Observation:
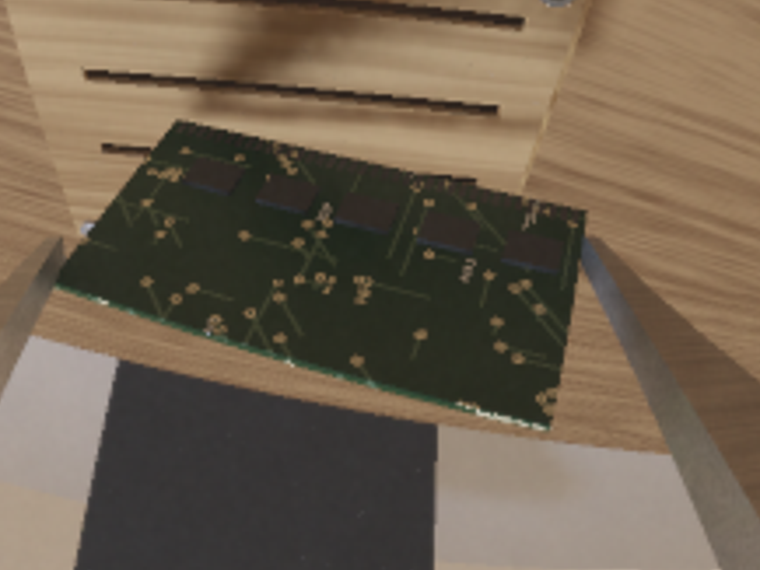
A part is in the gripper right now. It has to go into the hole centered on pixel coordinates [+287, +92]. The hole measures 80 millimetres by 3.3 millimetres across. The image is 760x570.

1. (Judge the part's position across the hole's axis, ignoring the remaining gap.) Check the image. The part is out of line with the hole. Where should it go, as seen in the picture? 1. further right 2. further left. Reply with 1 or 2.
2
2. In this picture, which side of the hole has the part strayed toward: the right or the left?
It has strayed toward the right.
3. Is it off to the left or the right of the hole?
right
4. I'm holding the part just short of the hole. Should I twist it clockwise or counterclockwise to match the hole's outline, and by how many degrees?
Clockwise, 5 degrees.
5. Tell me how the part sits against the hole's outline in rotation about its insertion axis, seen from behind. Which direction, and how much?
Counterclockwise, 5 degrees
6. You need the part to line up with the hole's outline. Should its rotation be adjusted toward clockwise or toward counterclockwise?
It should be adjusted toward clockwise.
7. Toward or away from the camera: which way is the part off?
Away from the camera
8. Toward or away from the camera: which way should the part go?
Toward the camera
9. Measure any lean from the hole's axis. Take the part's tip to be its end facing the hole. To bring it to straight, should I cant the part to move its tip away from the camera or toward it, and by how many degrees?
Tip toward the camera, 9°
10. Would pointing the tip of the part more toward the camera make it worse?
No
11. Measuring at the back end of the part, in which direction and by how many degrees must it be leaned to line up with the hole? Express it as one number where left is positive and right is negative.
-15°
